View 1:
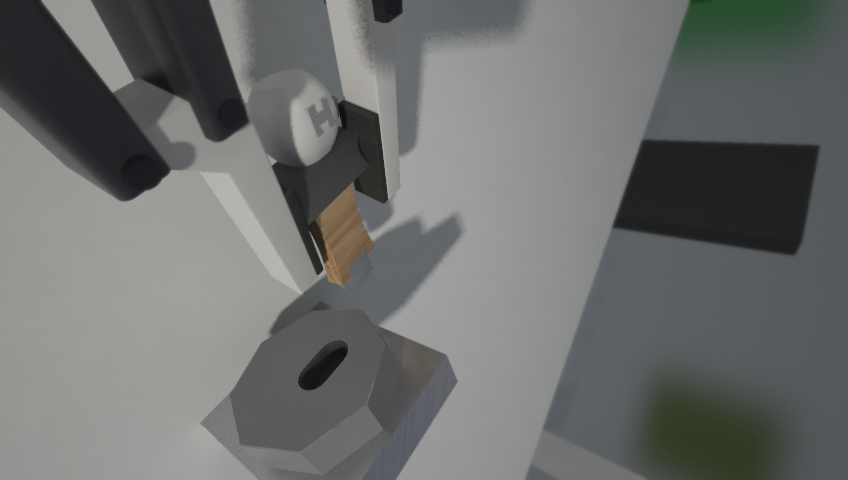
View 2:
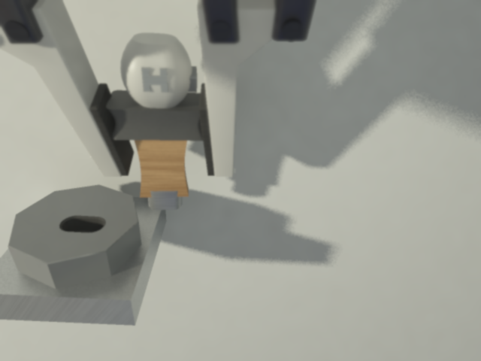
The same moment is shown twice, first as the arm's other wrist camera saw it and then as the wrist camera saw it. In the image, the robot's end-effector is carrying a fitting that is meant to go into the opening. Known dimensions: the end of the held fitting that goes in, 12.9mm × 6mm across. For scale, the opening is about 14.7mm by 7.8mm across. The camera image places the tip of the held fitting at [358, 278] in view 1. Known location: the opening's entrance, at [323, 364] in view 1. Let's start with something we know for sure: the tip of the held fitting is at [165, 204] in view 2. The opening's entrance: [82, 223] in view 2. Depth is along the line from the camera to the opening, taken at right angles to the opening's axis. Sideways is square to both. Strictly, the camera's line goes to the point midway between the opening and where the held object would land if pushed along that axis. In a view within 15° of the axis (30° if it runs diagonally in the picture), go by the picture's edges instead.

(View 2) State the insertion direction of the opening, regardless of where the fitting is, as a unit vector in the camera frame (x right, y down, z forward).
[-0.07, 0.84, 0.54]
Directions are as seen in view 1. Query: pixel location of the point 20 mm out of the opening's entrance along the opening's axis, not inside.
[287, 316]
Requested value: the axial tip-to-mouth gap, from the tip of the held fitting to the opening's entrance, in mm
2.1
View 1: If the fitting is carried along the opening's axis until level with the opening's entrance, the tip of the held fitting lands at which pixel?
[361, 282]
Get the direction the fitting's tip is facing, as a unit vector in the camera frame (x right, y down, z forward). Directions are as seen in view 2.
[-0.10, 0.77, 0.63]
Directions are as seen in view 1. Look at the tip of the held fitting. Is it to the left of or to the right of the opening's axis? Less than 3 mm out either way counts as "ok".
Right
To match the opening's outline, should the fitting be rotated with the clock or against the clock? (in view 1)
with
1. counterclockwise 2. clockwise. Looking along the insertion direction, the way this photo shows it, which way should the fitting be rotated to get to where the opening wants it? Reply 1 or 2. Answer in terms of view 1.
2
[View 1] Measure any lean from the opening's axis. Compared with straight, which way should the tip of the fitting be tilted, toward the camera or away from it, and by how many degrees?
Toward the camera, 5.1°
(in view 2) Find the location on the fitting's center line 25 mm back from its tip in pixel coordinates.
[162, 152]
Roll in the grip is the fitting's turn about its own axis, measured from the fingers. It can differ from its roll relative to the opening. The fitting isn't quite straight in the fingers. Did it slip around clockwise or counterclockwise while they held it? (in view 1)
It slipped around counterclockwise, 7.4 degrees.
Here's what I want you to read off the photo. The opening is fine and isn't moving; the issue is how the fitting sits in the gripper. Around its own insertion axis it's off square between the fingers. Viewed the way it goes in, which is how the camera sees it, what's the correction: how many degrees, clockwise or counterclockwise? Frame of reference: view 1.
7.4 degrees clockwise
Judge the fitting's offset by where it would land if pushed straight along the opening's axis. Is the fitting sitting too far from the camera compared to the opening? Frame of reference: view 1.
Yes
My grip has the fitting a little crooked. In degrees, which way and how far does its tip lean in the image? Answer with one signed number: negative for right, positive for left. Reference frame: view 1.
4.0°
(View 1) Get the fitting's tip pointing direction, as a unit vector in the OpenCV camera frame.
[0.17, 0.74, 0.65]
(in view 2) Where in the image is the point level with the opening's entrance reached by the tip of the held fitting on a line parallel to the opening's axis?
[165, 209]
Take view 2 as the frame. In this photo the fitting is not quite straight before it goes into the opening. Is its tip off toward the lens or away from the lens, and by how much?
Away from the lens, 6.5°
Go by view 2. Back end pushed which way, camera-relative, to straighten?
Away from the camera.
